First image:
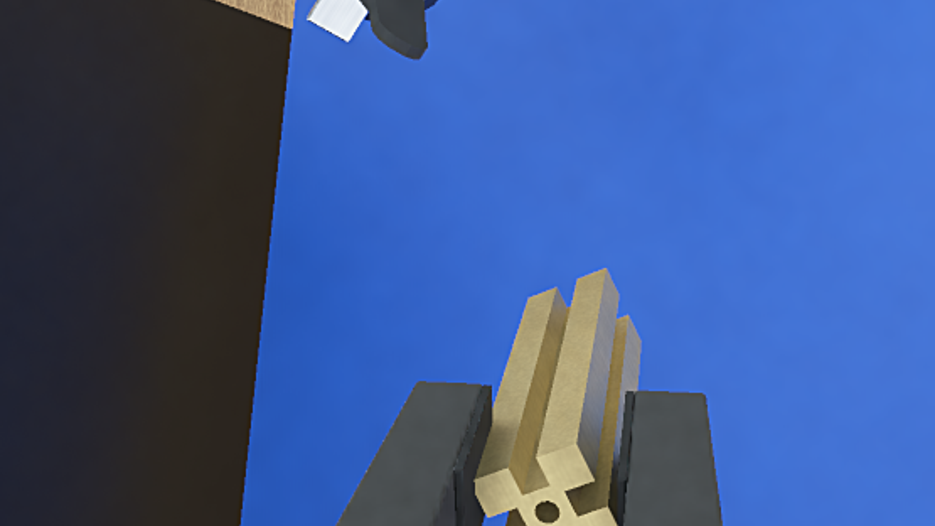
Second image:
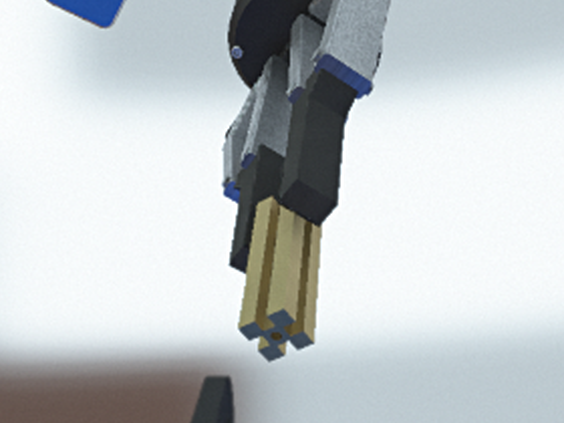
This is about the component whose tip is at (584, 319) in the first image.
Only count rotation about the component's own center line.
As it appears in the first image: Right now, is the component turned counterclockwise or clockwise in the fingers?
counterclockwise
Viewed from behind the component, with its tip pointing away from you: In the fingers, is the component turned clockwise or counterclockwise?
counterclockwise
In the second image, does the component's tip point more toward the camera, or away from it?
toward
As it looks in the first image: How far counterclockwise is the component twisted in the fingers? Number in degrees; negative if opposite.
24
